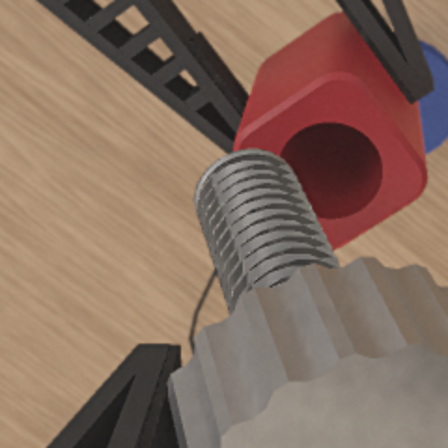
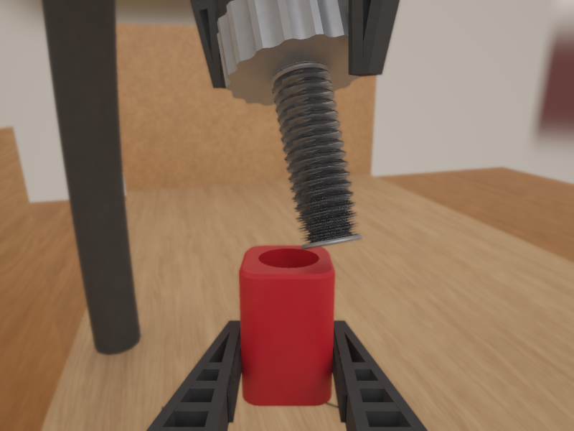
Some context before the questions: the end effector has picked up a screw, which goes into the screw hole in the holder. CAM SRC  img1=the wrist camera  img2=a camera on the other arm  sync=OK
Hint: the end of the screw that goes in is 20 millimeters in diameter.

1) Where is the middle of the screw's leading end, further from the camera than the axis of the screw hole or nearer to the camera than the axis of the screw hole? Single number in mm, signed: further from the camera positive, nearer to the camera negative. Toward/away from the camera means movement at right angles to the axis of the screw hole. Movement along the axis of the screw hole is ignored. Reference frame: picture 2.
-7.2
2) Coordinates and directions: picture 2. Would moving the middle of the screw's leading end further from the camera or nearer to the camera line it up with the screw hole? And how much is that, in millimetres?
7.2 mm further
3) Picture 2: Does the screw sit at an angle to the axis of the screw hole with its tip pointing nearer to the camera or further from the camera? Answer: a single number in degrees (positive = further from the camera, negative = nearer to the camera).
-17.1
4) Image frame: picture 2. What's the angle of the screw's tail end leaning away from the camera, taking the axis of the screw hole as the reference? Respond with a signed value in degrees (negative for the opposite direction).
17.1
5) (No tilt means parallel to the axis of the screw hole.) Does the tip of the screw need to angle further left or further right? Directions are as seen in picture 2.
Further left
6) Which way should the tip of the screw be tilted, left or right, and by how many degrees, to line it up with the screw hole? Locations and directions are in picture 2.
Left, 11.2 degrees
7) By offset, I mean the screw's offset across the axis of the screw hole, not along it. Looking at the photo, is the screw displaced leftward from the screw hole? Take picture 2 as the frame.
No
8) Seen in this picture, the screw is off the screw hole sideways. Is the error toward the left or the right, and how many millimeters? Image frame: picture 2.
Toward the right, 13.8 mm
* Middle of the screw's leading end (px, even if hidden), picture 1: (245, 192)
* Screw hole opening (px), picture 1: (330, 171)
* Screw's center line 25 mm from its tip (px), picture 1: (278, 271)
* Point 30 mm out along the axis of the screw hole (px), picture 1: (323, 245)
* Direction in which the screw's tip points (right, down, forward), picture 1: [-0.30, -0.46, 0.84]
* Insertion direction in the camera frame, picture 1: [0.02, -0.35, 0.94]
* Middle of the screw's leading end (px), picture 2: (331, 244)
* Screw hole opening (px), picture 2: (288, 257)
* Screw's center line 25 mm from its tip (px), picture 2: (317, 166)
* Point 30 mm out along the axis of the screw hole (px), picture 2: (288, 167)
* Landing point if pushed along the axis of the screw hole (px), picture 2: (331, 265)
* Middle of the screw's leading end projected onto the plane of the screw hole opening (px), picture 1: (249, 176)
